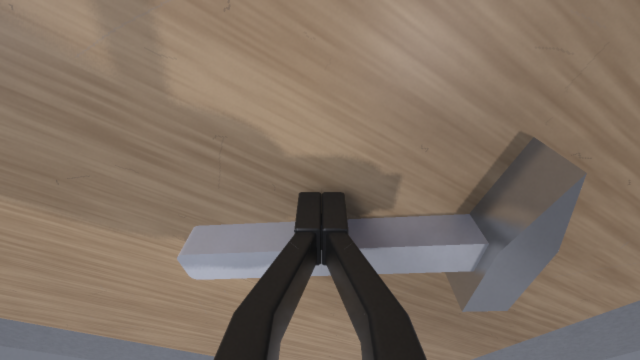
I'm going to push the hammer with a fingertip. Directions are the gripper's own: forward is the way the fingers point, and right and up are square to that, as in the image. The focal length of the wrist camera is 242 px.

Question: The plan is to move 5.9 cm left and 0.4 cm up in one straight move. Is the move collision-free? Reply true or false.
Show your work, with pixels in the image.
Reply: Path of the gripper's tip: (321, 210) to (193, 202)
Height above the table: 0.6 cm to 0.6 cm
Nothing is in the way.
Answer: true

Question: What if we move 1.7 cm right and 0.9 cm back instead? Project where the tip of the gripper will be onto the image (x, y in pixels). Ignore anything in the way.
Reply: (360, 225)

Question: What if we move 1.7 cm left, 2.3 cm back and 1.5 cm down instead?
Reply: (281, 271)

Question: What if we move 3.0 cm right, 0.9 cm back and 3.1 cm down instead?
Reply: (378, 266)

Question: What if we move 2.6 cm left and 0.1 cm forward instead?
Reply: (266, 208)

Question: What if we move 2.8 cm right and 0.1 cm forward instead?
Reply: (380, 209)
